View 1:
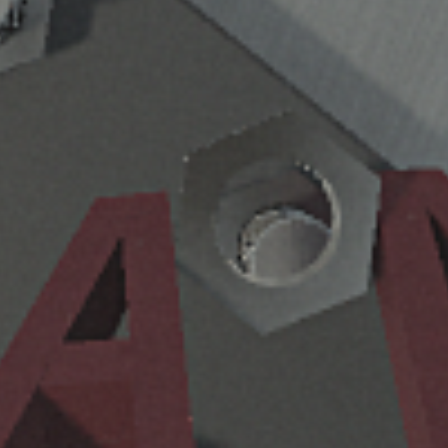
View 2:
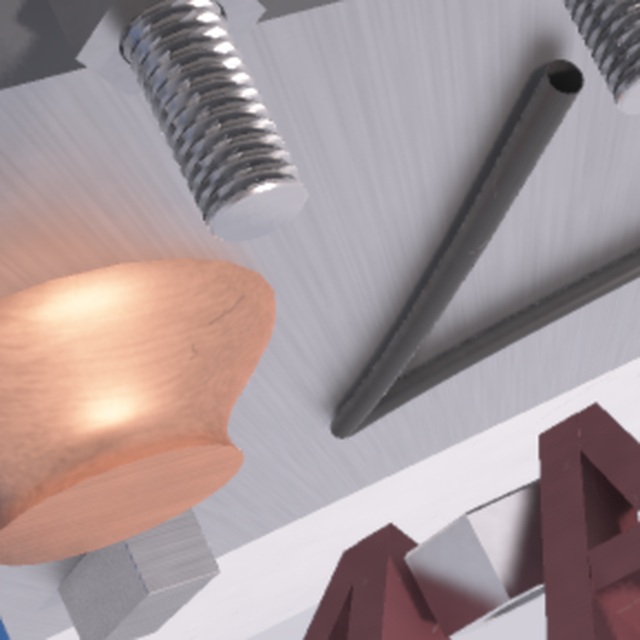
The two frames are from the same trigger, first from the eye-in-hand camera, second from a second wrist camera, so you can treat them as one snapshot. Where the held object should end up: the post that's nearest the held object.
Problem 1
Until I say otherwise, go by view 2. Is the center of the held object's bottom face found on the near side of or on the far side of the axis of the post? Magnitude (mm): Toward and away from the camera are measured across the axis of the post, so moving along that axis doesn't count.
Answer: 3.4 mm to the far side
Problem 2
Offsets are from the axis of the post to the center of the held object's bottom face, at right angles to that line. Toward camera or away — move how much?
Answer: 3.4 mm toward the camera.
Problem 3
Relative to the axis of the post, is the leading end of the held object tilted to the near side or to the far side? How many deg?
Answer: 0°
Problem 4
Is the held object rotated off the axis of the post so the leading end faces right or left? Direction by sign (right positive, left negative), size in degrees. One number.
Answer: -1
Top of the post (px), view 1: [297, 263]
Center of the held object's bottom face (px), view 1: [272, 217]
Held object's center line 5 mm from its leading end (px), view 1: [275, 220]
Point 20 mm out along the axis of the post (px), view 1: [320, 286]
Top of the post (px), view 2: [260, 214]
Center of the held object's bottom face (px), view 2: [491, 514]
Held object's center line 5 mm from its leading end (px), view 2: [522, 573]
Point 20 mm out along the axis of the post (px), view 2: [376, 456]
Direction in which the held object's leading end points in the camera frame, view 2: [-0.46, -0.88, 0.09]
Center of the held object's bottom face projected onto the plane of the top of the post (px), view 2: [338, 200]
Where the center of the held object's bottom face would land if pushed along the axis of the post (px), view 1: [249, 199]
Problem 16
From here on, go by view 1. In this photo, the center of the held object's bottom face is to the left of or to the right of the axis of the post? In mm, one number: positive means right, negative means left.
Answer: -4.0
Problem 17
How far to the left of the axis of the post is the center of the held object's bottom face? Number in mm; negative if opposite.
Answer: 4.0
